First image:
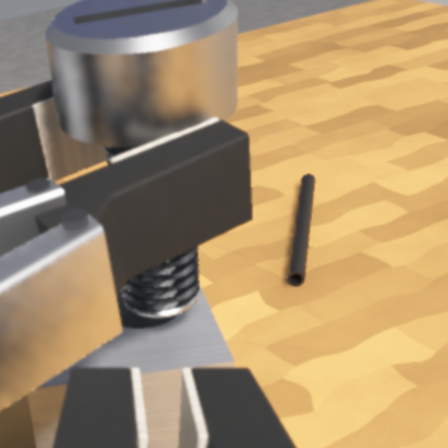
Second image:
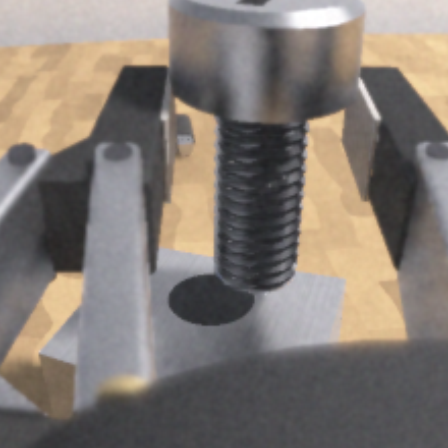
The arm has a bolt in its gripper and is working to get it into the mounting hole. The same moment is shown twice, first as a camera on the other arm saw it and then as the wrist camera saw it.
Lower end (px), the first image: (161, 296)
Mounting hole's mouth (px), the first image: (141, 307)
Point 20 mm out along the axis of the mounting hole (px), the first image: (138, 238)
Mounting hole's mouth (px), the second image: (211, 298)
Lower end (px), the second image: (254, 269)
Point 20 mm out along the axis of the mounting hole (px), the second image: (209, 228)
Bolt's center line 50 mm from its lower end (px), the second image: (264, 68)
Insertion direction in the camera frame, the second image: [0.02, 0.93, 0.37]
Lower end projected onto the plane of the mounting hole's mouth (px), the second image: (254, 297)
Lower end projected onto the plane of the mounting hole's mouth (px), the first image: (162, 324)
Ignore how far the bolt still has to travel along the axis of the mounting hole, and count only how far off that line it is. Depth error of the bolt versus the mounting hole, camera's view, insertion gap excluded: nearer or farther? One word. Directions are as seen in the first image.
nearer
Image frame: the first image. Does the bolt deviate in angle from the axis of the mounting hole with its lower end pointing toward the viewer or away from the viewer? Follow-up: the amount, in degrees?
Away, 3°
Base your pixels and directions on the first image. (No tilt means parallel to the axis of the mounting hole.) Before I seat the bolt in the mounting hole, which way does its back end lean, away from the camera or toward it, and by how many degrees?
Toward the camera, by 3 degrees.
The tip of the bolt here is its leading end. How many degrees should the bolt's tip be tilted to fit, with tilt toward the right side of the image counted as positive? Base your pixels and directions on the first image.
-2°
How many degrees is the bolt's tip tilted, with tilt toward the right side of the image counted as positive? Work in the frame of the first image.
2°
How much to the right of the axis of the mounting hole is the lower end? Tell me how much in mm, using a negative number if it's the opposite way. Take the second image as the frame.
10.4
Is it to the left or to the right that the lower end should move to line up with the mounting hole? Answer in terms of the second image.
Left
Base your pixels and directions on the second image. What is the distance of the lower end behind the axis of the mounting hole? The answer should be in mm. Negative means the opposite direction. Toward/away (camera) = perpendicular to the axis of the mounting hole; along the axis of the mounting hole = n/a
0.5
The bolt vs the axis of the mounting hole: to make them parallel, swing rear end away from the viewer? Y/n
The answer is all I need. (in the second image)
Yes
